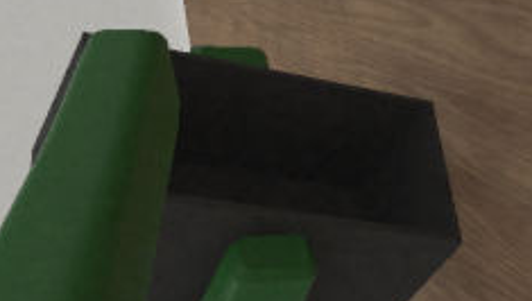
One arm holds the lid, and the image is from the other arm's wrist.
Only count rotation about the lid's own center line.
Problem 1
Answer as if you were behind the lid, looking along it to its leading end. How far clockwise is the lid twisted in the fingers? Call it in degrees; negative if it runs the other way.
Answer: -6
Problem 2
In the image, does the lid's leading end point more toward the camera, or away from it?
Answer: Toward
